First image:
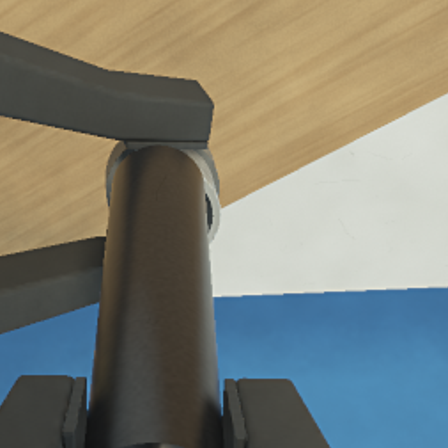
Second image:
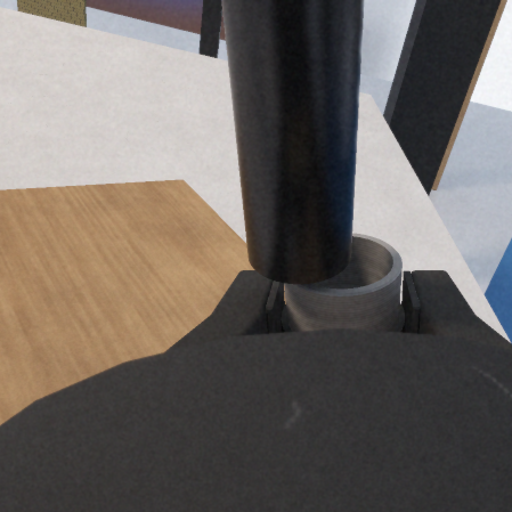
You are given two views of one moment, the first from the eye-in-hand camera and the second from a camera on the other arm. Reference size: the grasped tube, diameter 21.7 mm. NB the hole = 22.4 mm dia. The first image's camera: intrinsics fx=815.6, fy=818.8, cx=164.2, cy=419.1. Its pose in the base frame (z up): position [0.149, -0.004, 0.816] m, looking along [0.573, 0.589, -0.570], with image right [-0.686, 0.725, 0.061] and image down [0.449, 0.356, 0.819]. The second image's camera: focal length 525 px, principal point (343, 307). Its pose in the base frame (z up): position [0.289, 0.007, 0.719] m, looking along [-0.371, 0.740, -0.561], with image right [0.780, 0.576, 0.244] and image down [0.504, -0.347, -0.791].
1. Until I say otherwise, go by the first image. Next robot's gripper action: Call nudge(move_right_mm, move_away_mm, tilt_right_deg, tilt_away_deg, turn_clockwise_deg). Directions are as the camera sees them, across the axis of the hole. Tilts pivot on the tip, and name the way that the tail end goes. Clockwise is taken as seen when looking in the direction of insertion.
nudge(1.1, 9.5, 4, -1, 0)
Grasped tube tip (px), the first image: (158, 190)
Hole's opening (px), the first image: (167, 218)
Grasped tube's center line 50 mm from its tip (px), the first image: (156, 315)
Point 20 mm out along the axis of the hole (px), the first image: (173, 259)
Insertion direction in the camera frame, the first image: [-0.07, -0.65, 0.76]
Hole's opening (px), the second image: (342, 260)
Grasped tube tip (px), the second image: (300, 252)
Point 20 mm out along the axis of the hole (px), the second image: (341, 173)
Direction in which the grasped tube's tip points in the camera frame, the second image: [-0.03, 0.76, 0.65]
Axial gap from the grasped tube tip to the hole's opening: 4 mm
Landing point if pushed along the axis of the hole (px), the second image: (301, 268)
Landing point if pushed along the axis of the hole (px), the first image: (157, 182)

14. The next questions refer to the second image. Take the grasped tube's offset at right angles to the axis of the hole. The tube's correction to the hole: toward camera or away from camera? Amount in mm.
Away from camera, 3 mm.

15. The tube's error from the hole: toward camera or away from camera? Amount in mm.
Toward camera, 3 mm.
